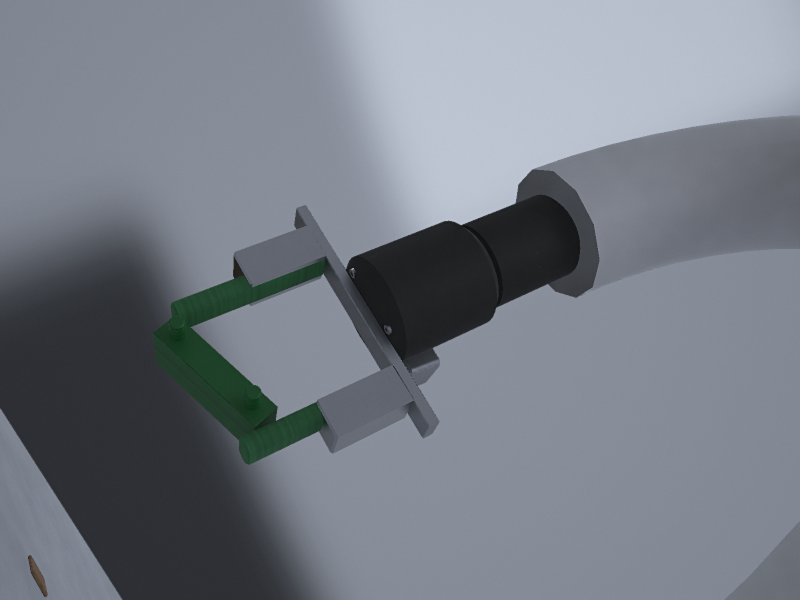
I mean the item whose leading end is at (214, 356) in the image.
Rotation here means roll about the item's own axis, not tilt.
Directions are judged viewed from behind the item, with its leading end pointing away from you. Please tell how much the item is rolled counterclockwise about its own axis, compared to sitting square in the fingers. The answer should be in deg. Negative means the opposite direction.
-18

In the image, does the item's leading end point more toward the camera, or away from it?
Toward

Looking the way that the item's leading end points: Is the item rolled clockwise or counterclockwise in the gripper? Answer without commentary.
Clockwise

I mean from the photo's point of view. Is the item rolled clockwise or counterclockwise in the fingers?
Counterclockwise
